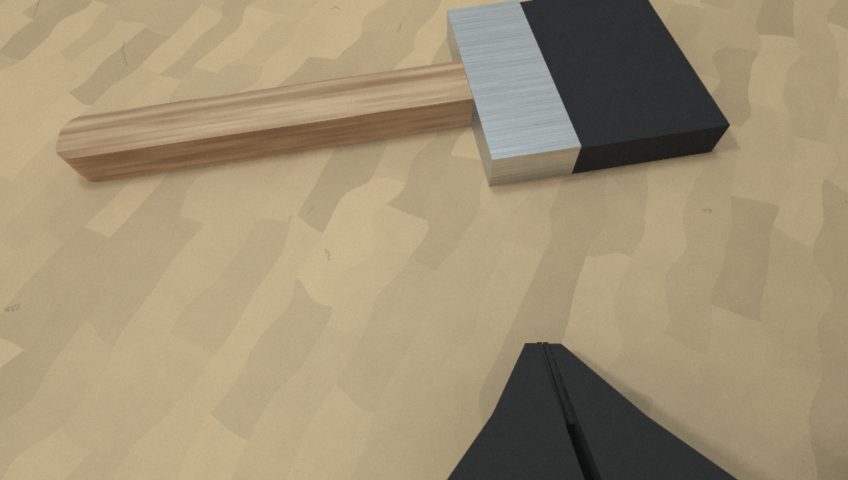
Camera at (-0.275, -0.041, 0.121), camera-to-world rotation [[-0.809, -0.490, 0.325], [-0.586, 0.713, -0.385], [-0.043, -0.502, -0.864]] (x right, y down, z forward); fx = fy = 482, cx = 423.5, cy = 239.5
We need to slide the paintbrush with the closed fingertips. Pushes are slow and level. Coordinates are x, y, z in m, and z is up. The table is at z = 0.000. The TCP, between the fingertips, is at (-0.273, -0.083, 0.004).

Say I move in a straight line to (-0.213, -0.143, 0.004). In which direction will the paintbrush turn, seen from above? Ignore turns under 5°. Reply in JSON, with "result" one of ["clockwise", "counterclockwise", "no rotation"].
{"result": "no rotation"}
